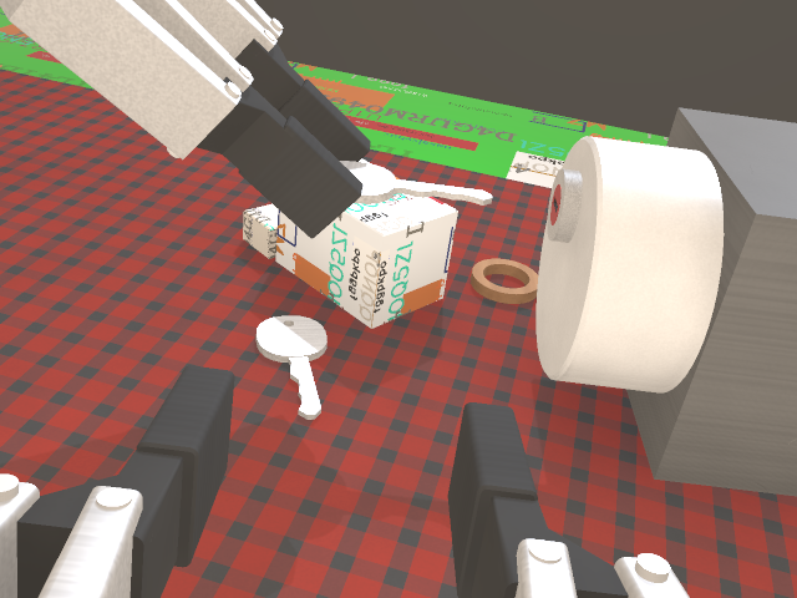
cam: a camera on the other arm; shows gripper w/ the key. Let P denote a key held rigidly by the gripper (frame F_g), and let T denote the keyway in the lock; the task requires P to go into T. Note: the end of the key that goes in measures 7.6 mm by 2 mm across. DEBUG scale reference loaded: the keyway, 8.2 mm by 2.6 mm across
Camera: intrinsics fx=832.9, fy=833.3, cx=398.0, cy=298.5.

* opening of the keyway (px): [555, 204]
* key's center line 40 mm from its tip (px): [370, 183]
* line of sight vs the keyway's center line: 78.7°
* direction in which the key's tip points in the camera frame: [0.99, 0.12, 0.03]
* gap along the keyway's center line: 0.0211 m
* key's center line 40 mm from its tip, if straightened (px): [370, 183]
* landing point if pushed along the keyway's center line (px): [555, 207]
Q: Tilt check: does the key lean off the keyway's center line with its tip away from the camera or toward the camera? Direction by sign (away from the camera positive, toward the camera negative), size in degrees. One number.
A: 0.2
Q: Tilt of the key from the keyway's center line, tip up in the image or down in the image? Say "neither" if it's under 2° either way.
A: neither
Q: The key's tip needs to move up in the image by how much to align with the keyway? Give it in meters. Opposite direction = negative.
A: 0.0008
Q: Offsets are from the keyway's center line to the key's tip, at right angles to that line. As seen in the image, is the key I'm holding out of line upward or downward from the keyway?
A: downward
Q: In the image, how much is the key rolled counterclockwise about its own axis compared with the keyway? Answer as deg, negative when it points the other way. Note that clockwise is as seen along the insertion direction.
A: 0.0
